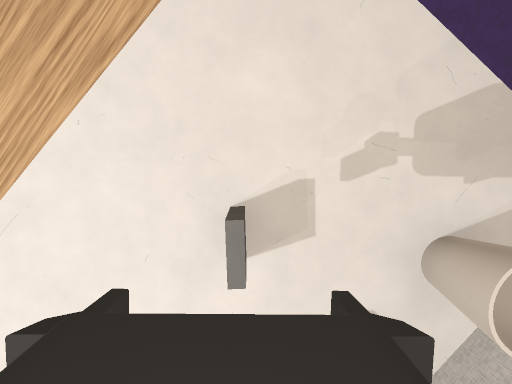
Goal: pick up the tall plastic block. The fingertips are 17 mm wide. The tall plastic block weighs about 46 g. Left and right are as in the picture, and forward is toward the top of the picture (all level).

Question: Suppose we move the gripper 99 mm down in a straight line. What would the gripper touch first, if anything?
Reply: Nothing
